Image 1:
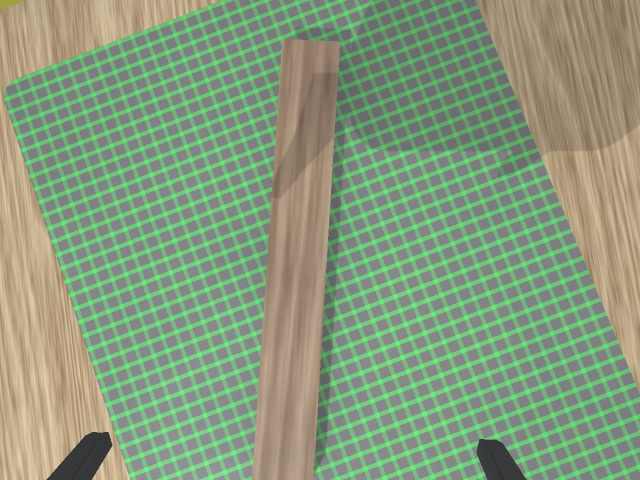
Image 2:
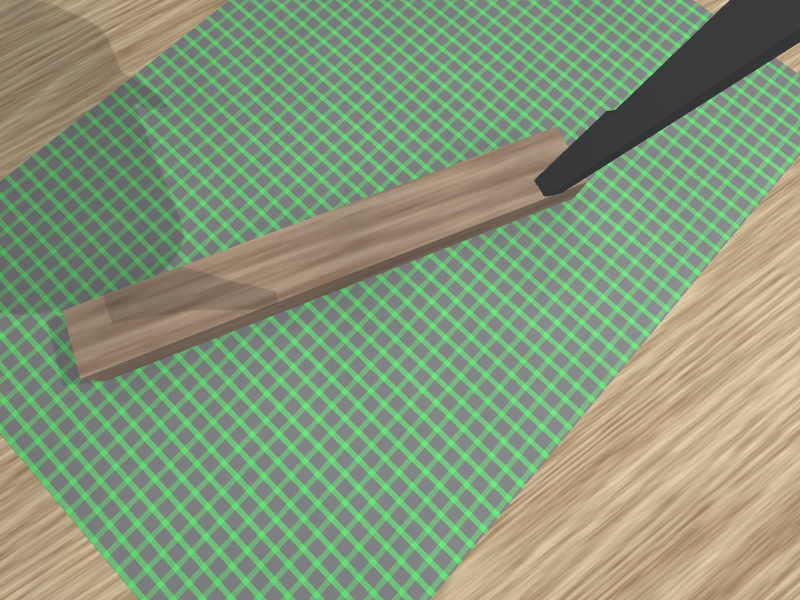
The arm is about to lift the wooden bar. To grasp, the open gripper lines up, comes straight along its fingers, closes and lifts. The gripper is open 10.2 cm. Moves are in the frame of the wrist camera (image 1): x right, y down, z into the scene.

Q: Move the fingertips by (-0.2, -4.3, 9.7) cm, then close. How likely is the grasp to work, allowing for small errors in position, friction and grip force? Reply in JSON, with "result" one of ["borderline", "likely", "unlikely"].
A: {"result": "borderline"}

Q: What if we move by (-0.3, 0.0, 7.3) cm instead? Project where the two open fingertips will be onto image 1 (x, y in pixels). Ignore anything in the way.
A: (189, 357) and (405, 360)

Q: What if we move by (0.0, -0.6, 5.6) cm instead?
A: (183, 356) and (422, 359)
